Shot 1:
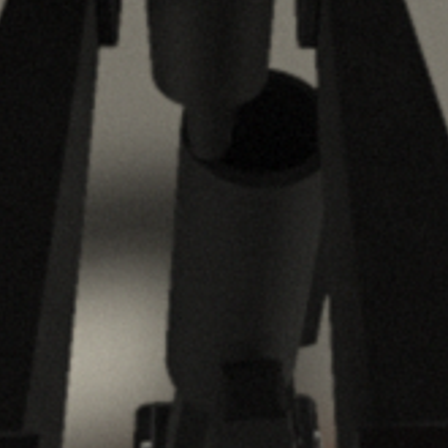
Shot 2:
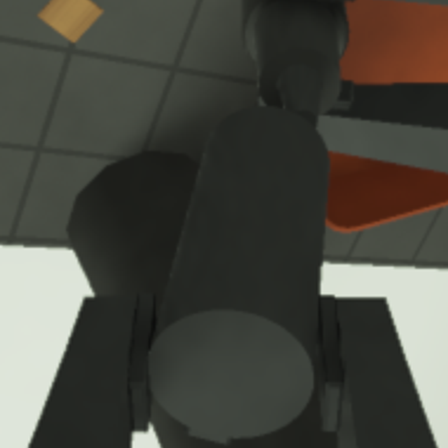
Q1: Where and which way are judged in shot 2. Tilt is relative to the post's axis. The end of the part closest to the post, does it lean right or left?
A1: It leans right.
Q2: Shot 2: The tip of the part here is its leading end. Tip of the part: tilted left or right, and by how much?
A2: Right by 6°
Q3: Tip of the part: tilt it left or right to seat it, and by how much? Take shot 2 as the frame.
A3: Left by 6°
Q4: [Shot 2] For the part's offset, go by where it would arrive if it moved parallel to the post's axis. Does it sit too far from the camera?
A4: Yes.
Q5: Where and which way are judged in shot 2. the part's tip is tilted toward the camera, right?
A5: no
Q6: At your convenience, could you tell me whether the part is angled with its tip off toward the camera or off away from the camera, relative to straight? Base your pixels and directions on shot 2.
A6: Away
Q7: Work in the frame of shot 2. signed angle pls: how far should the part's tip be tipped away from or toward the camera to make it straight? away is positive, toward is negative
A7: -4°
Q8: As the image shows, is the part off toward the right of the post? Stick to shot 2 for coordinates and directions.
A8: No
